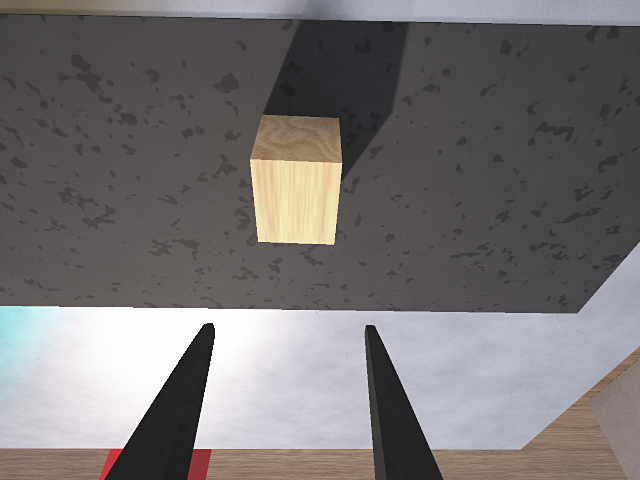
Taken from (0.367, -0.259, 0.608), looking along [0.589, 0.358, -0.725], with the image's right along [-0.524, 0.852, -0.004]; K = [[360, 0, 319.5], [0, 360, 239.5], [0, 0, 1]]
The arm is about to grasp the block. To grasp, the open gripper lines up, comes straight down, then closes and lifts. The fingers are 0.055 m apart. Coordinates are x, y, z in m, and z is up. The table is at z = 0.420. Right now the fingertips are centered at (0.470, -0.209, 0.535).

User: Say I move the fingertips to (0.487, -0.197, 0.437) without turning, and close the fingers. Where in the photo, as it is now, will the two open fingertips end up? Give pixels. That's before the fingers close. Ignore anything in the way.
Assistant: (258, 206) and (349, 207)

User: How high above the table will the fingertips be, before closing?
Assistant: 0.017 m

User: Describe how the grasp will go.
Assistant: It's held firmly, and lifts cleanly.

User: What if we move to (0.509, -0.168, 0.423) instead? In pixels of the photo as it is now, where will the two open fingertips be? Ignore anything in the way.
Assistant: (286, 232) and (365, 233)

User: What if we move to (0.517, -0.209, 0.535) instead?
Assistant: (177, 377) and (301, 378)

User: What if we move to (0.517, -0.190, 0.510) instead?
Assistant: (228, 340) and (336, 341)

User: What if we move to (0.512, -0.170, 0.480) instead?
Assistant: (274, 300) and (368, 301)

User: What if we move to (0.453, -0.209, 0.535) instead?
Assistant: (232, 303) and (395, 304)

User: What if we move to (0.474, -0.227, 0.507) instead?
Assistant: (182, 260) and (316, 261)

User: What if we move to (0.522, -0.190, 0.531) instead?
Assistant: (216, 385) and (331, 386)

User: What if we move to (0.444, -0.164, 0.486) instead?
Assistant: (350, 239) and (468, 240)
